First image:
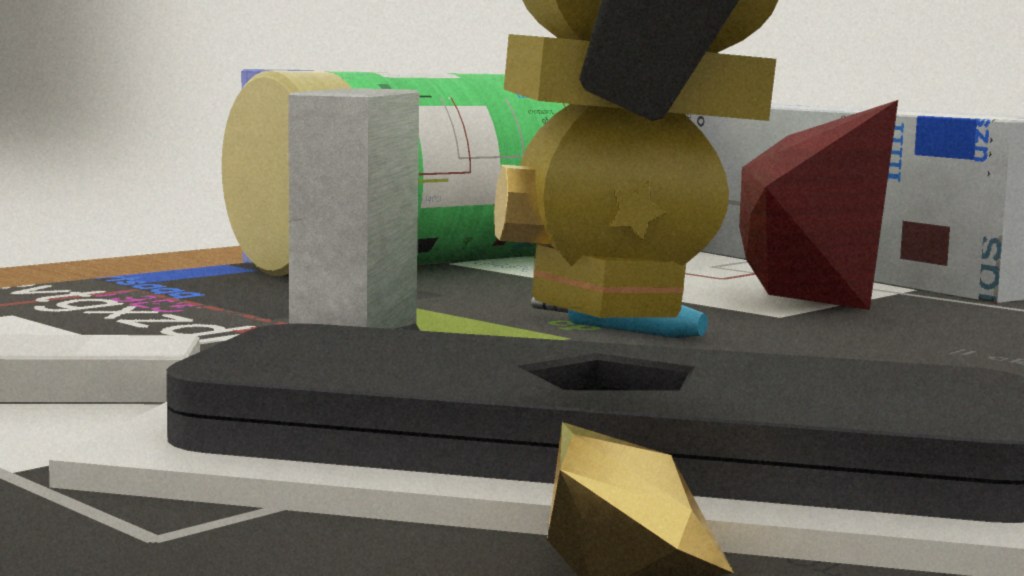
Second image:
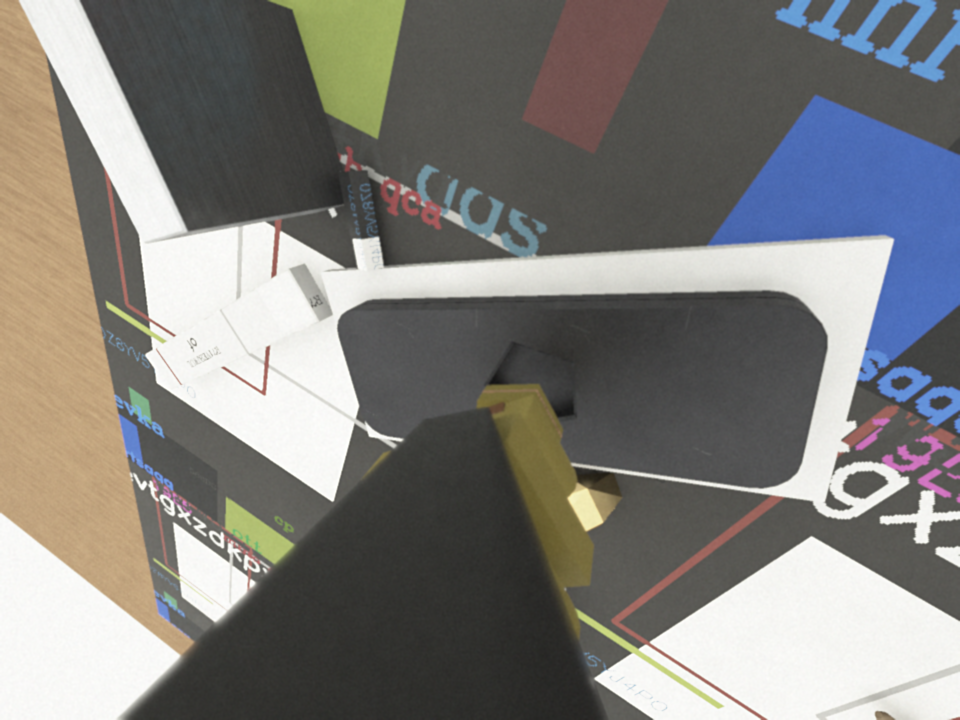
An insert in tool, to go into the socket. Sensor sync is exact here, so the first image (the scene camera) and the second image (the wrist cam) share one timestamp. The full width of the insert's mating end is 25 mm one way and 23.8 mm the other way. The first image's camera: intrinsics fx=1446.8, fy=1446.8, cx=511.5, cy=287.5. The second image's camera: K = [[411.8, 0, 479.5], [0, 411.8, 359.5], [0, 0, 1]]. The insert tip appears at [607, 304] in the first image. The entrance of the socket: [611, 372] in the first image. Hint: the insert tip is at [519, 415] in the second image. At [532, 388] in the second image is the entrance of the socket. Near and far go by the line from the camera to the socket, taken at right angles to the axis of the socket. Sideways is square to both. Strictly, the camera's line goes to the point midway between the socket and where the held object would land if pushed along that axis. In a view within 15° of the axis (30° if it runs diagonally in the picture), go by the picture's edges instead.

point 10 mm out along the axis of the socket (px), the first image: [613, 315]
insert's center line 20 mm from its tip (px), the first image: [619, 187]
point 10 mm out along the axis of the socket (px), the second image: [523, 404]
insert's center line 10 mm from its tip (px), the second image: [510, 434]
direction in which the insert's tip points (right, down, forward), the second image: [0.32, -0.43, 0.85]
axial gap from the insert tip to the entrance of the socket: 12.1 mm
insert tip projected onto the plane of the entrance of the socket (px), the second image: [531, 394]
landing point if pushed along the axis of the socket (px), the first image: [605, 375]

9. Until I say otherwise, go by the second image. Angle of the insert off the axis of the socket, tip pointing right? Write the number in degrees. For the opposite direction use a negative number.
-3

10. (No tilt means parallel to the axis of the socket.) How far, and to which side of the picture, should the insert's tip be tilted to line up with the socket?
3° to the right

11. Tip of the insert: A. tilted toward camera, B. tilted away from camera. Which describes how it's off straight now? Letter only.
B

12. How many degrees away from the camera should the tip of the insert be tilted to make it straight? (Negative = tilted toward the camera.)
-2°

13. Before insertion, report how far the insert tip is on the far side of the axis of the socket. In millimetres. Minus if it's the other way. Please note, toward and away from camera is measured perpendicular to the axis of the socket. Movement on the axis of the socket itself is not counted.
2.3

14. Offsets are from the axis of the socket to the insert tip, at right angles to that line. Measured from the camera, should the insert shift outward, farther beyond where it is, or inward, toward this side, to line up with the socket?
Inward

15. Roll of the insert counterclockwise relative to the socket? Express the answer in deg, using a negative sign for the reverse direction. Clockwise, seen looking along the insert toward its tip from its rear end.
22
